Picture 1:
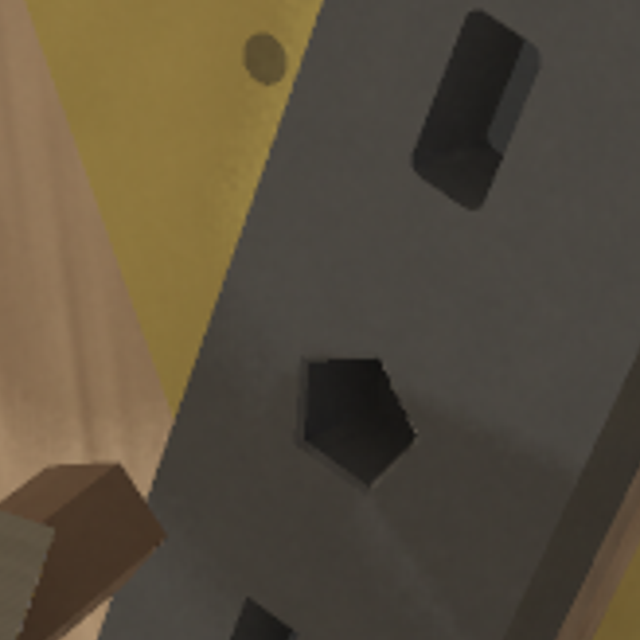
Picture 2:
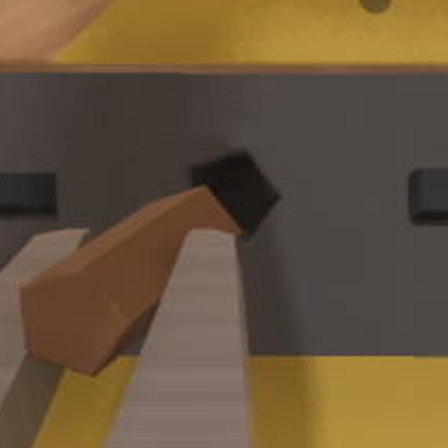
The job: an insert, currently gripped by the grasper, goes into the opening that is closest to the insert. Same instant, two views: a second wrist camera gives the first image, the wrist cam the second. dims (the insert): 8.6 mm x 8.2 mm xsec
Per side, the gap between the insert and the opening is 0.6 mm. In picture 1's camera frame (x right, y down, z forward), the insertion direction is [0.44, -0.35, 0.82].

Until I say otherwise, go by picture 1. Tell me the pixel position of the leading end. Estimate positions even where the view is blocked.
(104, 516)
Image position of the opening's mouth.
(351, 418)
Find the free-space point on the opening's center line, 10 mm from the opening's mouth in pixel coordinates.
(268, 458)
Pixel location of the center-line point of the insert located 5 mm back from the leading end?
(59, 552)
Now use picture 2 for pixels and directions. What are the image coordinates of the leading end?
(194, 230)
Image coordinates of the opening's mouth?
(230, 197)
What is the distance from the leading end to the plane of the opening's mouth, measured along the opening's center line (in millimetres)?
31 mm
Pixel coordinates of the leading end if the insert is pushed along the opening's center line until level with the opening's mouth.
(266, 211)
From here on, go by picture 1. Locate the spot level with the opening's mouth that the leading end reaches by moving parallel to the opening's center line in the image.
(385, 386)
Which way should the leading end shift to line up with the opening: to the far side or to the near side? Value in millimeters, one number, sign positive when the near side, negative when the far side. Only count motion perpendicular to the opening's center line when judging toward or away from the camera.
-4
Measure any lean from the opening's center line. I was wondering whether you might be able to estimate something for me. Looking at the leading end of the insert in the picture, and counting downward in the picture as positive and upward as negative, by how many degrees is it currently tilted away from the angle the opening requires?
-10°
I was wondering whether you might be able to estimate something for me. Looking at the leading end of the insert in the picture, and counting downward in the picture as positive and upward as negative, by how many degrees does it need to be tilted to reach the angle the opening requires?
+10°
